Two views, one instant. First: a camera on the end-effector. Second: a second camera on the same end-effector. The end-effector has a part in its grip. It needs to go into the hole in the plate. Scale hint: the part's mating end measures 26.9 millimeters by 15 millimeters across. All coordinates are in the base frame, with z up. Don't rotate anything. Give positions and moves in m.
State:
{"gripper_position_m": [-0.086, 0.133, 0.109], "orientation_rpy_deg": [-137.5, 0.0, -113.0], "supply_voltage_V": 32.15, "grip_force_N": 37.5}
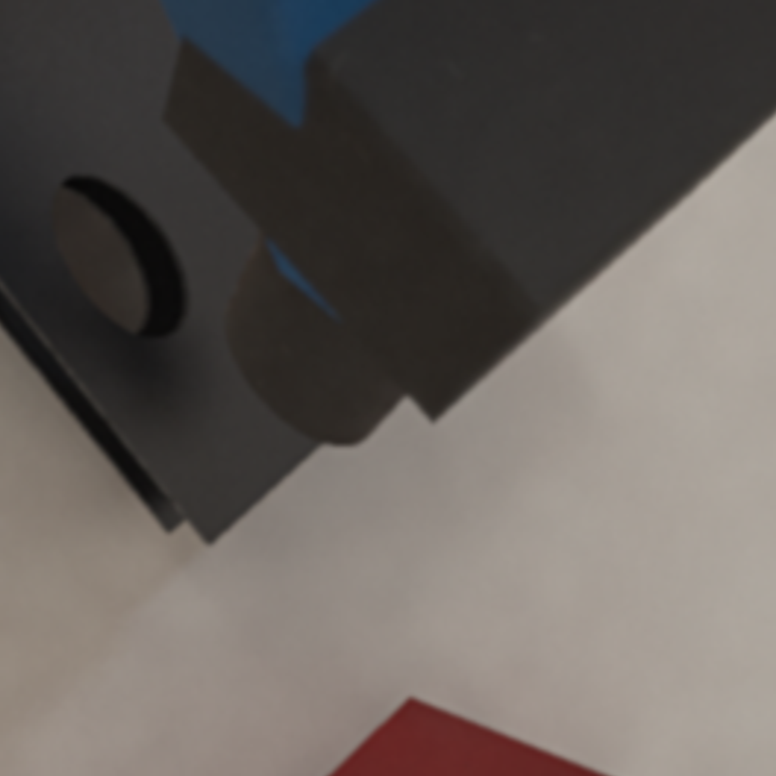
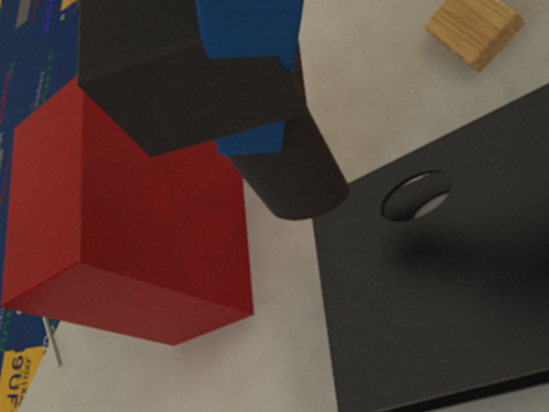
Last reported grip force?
37.5 N
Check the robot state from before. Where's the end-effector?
[-0.086, 0.133, 0.109]
